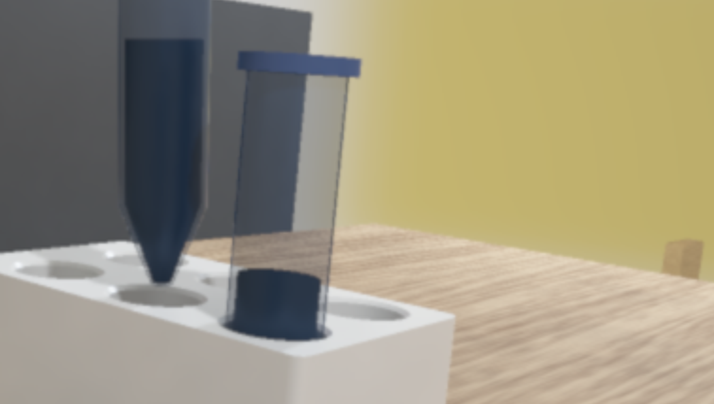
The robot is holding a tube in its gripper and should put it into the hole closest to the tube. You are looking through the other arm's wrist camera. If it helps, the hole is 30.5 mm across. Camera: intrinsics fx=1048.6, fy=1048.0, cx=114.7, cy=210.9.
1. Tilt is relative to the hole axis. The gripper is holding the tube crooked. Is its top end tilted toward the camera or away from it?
toward
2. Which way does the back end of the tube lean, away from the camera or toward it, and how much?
Toward the camera, 3.4 degrees.
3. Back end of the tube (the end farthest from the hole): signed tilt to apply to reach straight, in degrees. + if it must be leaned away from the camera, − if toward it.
3.4°
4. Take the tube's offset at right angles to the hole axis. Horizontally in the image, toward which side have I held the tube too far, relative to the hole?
The right.
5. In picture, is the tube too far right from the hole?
Yes
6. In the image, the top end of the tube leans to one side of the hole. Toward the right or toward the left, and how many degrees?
Toward the left, 3.7°
